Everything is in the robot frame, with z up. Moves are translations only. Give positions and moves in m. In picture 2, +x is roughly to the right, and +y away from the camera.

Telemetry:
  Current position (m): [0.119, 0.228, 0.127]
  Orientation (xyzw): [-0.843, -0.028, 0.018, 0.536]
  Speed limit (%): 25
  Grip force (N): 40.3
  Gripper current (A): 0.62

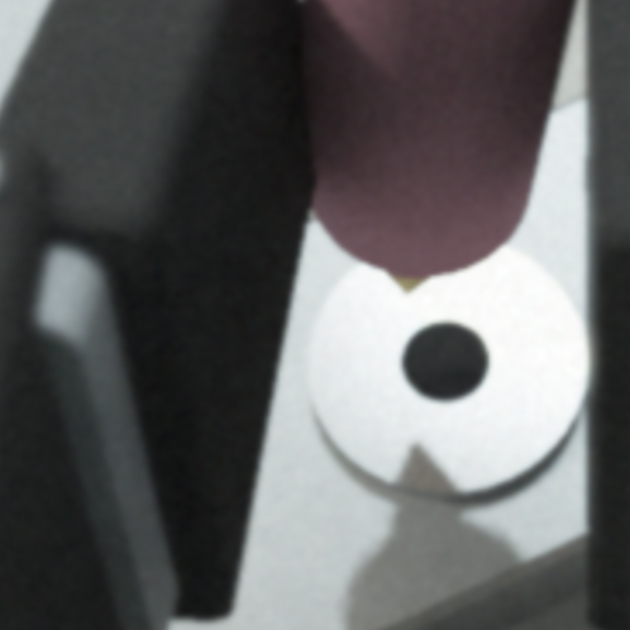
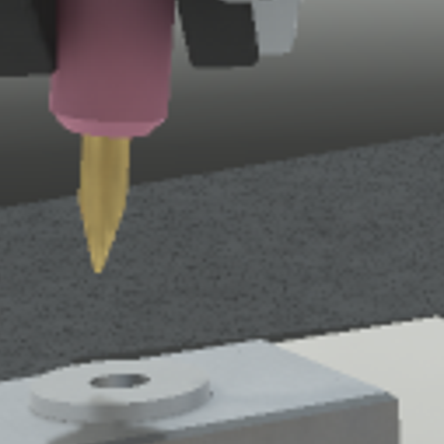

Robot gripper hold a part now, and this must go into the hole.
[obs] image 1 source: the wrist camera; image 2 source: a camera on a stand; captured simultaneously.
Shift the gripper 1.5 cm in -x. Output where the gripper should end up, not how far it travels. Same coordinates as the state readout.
[0.104, 0.228, 0.127]
